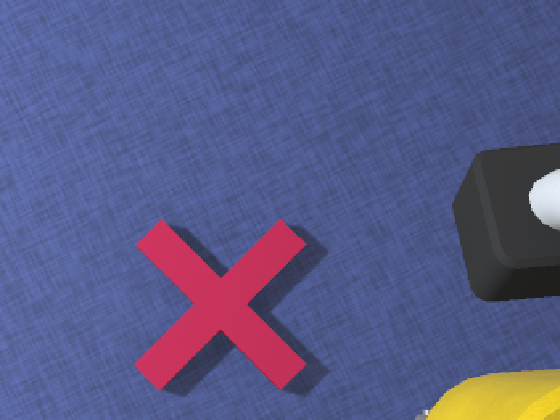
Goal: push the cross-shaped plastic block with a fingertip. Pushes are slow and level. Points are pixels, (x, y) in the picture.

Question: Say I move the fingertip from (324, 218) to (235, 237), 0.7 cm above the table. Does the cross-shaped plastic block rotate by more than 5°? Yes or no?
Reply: Yes
